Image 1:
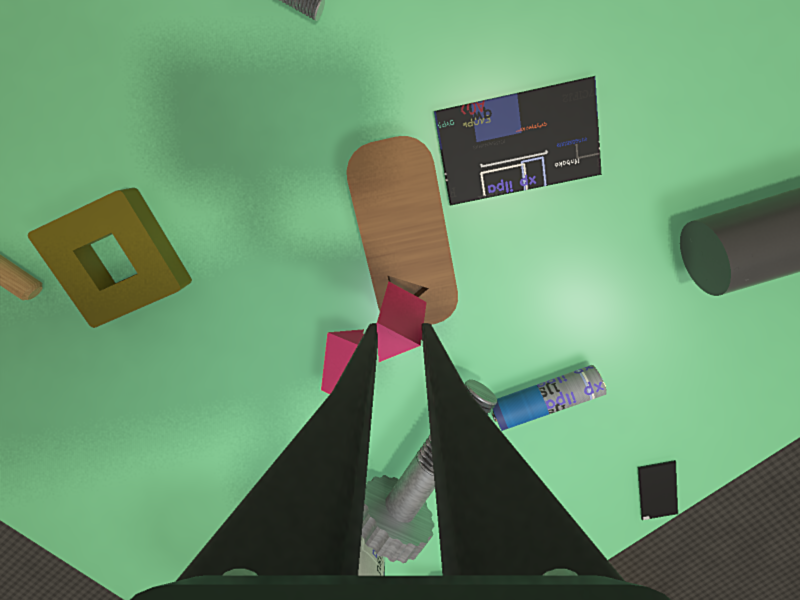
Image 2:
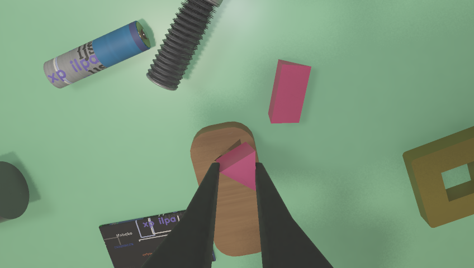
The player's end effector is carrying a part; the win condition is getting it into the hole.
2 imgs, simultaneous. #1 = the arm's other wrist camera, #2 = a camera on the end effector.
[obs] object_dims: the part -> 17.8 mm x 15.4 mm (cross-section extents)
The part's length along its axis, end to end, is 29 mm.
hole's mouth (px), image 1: [404, 293]
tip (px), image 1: [401, 300]
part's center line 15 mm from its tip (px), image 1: [396, 321]
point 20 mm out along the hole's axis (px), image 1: [404, 310]
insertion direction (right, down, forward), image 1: [0.00, -0.31, 0.95]
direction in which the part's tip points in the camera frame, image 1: [0.12, -0.50, 0.86]
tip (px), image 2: [236, 159]
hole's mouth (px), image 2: [233, 156]
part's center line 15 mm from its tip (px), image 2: [239, 165]
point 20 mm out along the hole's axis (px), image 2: [233, 173]
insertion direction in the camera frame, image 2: [0.00, -0.33, 0.94]
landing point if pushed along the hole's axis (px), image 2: [236, 154]
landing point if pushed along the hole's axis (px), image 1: [401, 296]
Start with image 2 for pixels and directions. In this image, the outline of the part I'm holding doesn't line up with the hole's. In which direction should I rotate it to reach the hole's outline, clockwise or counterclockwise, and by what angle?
Counterclockwise, 12°.
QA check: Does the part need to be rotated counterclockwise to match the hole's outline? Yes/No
Yes
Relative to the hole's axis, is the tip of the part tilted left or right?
left
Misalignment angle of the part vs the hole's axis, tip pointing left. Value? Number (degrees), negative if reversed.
7
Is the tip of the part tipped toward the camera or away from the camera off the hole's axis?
away
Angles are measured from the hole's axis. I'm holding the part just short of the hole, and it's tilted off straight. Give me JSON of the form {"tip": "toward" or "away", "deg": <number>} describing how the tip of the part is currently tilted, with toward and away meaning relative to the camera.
{"tip": "away", "deg": 12}
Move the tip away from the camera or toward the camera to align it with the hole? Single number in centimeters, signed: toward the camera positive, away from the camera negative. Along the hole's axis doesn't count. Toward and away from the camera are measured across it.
-0.12
